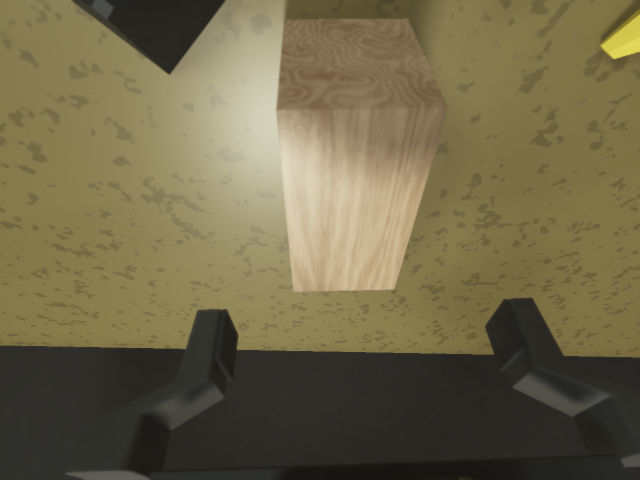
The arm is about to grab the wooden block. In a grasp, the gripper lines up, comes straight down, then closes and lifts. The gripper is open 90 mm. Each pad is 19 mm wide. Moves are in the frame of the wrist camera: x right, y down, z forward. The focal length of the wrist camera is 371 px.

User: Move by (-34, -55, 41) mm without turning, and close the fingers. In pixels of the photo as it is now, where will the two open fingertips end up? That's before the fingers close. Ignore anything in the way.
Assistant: (179, 181) and (375, 174)

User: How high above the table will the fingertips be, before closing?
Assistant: 41 mm

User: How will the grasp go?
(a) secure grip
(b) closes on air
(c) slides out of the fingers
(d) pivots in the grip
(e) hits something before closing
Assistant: e

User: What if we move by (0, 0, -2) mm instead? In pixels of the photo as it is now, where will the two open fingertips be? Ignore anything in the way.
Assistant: (232, 323) and (495, 313)

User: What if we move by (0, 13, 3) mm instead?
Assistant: (235, 358) and (488, 349)
